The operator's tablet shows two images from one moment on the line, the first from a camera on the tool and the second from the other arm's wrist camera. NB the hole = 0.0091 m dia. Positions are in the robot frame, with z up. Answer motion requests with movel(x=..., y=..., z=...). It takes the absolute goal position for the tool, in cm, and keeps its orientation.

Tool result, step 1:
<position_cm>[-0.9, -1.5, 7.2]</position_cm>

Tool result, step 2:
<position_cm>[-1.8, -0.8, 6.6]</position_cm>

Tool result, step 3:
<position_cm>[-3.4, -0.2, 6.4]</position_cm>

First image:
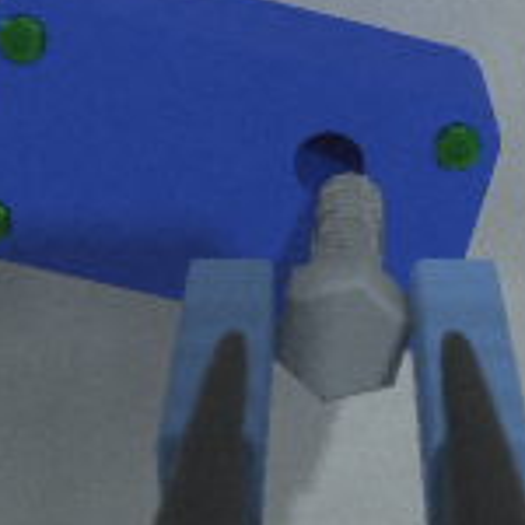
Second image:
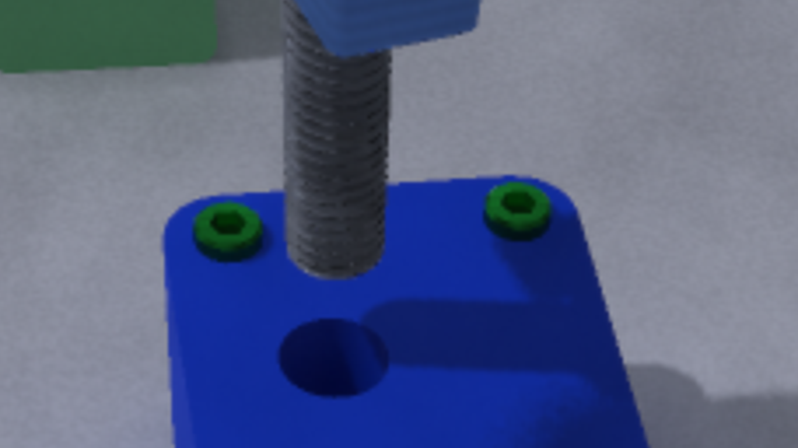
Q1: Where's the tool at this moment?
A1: [-3.4, -0.2, 6.4]
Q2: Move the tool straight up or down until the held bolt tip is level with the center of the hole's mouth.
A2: movel(x=-3.4, y=-0.2, z=5.5)
